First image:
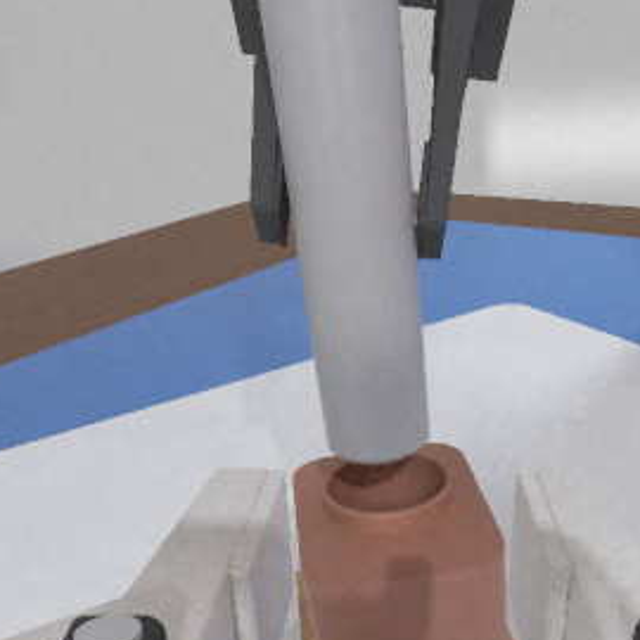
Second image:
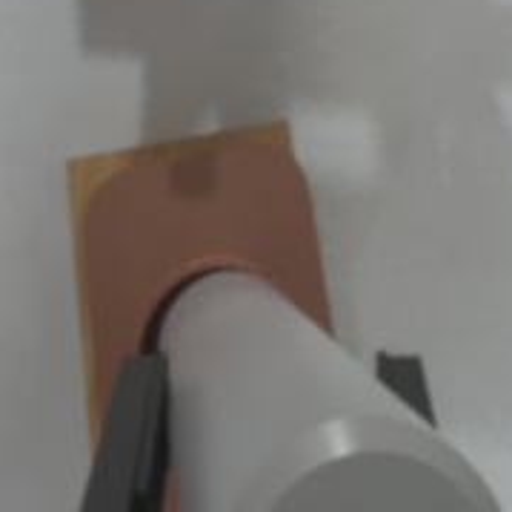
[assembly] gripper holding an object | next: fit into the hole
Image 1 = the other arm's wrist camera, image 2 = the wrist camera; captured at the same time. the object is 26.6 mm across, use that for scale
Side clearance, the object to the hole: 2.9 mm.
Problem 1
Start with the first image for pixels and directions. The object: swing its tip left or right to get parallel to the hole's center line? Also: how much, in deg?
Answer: 0°
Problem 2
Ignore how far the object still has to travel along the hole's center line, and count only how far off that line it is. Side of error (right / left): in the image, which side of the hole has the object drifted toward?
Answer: Left
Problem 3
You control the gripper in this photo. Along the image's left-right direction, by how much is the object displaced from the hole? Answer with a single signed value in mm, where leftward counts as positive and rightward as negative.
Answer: +0.9 mm
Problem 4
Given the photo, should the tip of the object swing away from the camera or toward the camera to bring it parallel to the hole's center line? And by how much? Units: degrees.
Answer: 0°
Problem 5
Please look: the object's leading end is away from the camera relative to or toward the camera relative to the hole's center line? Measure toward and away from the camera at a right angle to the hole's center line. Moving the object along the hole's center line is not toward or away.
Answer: toward
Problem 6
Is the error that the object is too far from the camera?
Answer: No
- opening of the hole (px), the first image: (386, 480)
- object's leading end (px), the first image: (379, 443)
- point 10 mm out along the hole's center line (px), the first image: (383, 447)
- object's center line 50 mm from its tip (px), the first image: (356, 240)
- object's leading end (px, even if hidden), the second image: (227, 347)
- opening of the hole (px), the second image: (218, 354)
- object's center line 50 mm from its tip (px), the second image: (263, 414)
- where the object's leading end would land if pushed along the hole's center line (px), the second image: (221, 335)
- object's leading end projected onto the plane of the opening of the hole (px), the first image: (383, 487)
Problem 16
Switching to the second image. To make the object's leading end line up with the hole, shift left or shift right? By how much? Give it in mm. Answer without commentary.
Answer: left, 0.6 mm
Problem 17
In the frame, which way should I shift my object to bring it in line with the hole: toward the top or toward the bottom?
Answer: bottom
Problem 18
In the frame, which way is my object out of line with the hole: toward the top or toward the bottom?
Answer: top
